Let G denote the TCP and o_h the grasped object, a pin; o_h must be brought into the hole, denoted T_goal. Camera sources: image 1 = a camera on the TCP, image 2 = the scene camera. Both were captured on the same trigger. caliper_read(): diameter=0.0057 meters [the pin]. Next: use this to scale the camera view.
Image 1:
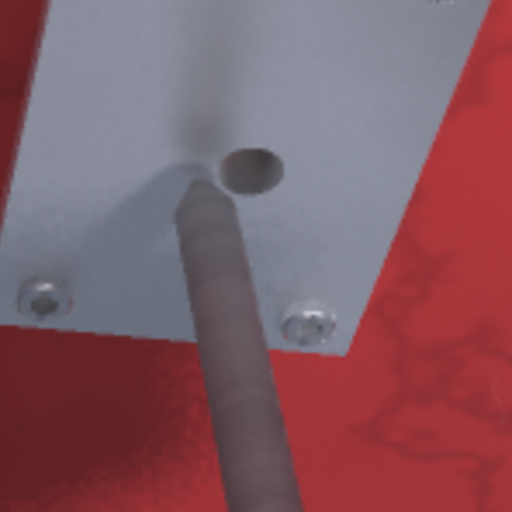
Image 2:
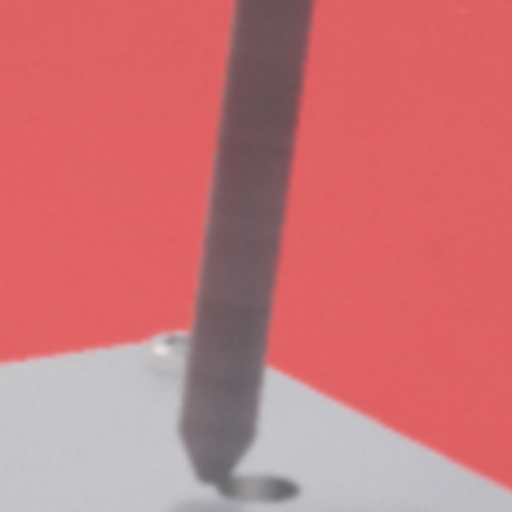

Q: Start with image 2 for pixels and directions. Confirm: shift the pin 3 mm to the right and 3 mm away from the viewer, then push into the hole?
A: Not yet. Swing the pin's back end 5° to the left and 6° toward the viewer, pivoting on its tip. Then make that move, and guide it straight in.

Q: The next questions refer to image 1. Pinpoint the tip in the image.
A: (199, 185)

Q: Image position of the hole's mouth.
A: (250, 171)

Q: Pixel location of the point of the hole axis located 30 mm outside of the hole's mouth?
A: (266, 449)

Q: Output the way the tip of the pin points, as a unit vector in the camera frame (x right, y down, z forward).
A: [-0.23, -0.56, 0.79]

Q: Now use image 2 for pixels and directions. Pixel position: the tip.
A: (210, 482)

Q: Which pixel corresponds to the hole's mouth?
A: (257, 488)

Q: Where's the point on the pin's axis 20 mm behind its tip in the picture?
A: (247, 208)

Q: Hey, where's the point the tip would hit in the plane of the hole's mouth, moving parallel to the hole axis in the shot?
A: (209, 502)

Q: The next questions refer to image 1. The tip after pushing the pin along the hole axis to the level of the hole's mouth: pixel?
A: (199, 173)

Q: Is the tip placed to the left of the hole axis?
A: yes

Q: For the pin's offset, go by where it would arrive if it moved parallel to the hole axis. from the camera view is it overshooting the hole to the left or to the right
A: to the left

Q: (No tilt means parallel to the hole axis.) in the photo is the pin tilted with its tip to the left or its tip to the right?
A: left

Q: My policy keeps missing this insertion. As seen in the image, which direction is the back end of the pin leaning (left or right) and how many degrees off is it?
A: Right, 8 degrees
